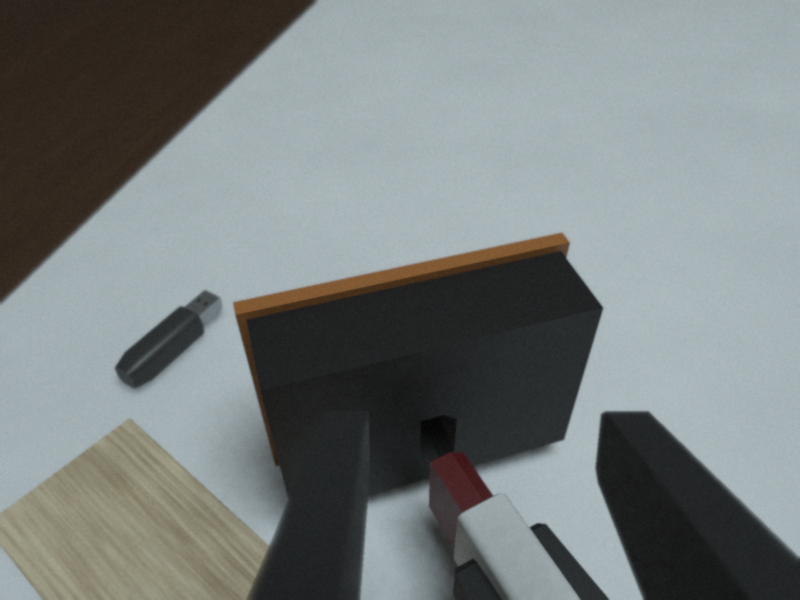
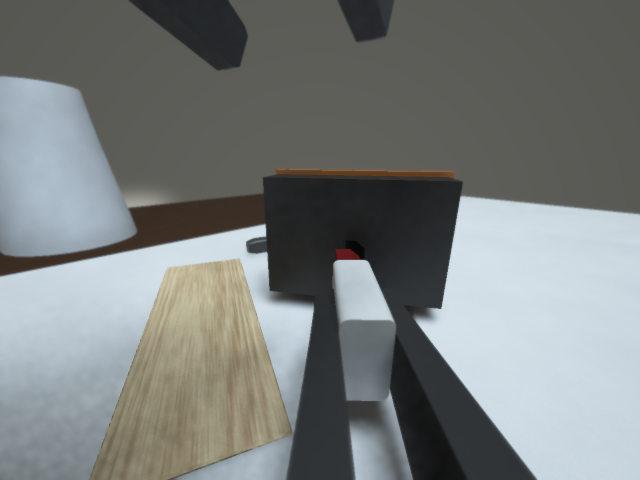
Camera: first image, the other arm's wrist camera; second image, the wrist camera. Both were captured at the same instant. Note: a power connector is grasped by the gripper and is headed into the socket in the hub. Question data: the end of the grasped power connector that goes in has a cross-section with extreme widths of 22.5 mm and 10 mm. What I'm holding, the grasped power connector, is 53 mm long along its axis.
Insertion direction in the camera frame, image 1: [-0.29, -0.67, 0.68]
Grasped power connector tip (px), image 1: [445, 476]
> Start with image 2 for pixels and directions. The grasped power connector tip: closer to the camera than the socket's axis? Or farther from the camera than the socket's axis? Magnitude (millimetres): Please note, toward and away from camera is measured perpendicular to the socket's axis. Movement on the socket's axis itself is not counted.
0 mm
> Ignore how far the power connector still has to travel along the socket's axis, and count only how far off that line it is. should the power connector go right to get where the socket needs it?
yes
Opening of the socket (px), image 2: [352, 263]
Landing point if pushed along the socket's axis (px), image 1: [431, 442]
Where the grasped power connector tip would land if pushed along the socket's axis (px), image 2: [349, 263]
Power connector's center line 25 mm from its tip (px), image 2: [353, 303]
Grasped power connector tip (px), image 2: [346, 273]
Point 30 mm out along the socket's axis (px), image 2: [346, 294]
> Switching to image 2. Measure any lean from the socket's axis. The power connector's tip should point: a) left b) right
b
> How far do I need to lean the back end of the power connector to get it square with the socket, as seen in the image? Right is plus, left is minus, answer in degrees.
-11°
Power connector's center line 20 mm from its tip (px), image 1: [487, 541]
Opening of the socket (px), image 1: [437, 440]
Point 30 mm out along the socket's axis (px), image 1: [479, 540]
